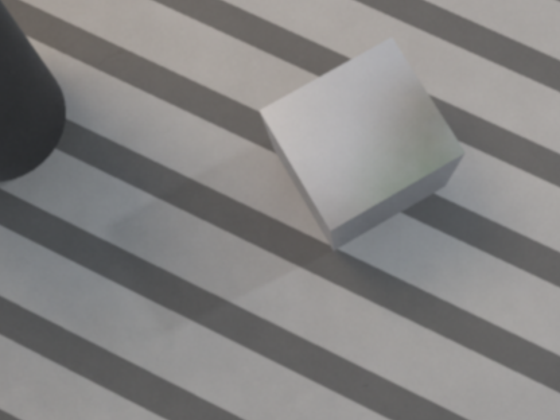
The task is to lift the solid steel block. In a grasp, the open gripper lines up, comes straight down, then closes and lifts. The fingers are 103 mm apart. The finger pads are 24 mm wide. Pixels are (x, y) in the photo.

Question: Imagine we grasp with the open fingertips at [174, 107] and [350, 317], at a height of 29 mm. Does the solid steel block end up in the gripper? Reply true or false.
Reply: false
